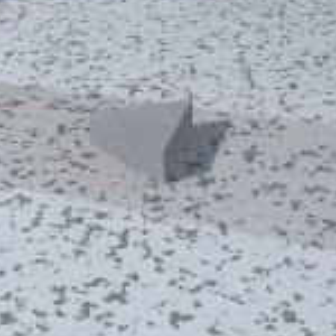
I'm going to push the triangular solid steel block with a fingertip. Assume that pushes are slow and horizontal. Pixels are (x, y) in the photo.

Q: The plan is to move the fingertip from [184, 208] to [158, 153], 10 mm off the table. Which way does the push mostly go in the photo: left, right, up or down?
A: up

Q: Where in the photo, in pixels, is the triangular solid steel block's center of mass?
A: [148, 135]

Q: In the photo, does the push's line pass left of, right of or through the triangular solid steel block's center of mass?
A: Through it

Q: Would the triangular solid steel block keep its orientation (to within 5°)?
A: Yes
